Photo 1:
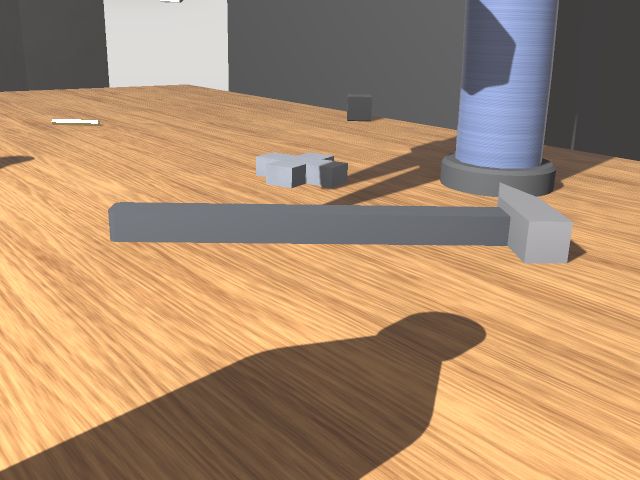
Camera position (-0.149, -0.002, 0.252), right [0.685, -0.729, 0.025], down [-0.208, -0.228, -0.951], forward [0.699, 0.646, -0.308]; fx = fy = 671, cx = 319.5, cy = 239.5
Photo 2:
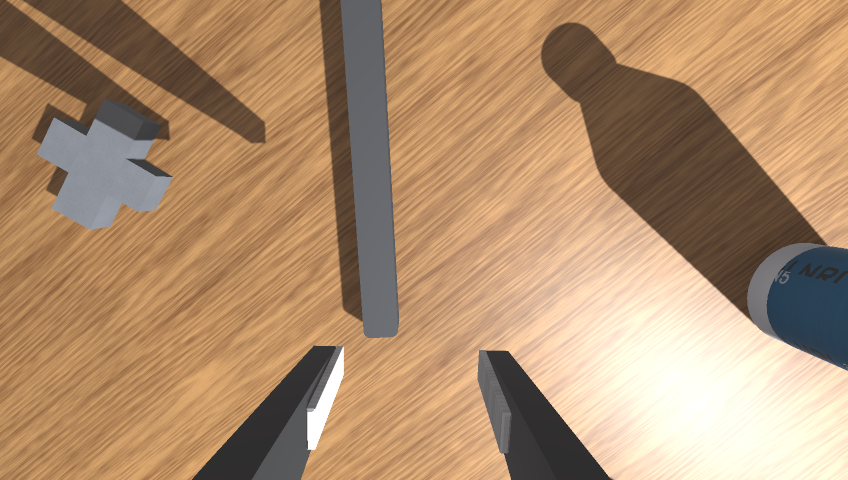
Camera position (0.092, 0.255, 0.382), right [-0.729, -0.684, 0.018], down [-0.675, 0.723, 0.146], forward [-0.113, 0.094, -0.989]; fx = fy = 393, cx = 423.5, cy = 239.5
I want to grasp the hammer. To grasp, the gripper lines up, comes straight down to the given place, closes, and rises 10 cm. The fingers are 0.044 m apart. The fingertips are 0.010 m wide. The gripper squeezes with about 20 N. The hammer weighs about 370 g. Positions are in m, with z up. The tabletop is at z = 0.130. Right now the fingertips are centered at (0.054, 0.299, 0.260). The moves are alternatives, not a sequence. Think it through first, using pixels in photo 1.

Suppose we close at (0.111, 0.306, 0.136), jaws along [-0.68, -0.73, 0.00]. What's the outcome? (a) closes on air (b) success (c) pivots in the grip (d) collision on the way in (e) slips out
Open fingertips: (242, 207) and (239, 227)
Their height above the table: 0.006 m
Way in: a finger hits the hammer at (247, 209).
Answer: d

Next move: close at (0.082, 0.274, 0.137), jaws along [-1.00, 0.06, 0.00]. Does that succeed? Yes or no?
Open fingertips: (205, 243) and (268, 228)
Their height above the table: 0.007 m
Way in: a finger hits the hammer at (266, 209).
Answer: No
